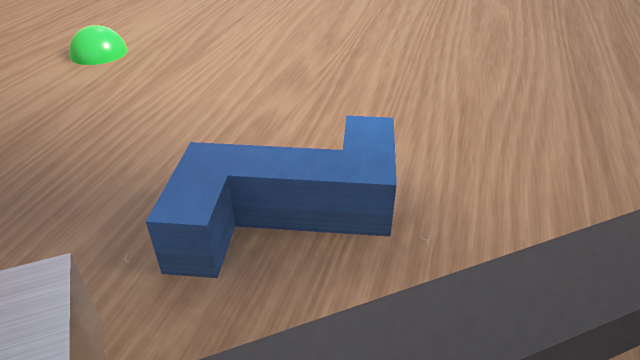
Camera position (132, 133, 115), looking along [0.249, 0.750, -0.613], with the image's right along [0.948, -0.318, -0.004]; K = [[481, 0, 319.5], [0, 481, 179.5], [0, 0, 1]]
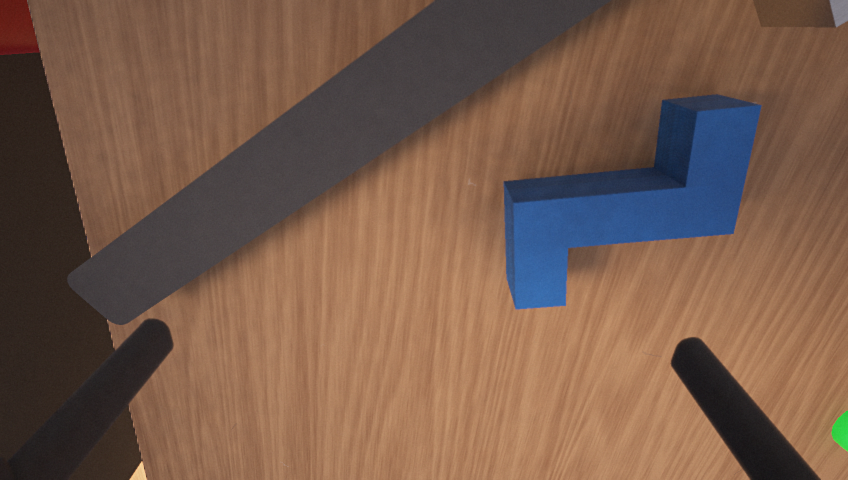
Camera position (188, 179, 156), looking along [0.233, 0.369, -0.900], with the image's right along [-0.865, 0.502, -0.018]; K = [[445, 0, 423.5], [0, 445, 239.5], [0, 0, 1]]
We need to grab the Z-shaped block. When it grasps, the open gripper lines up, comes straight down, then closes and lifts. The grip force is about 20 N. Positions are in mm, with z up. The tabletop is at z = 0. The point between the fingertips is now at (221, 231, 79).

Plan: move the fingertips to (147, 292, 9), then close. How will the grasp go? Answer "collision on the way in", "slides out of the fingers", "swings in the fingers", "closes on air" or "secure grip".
collision on the way in

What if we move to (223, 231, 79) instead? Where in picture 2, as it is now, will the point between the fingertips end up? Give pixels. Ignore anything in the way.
(411, 345)

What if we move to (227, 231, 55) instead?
(404, 292)
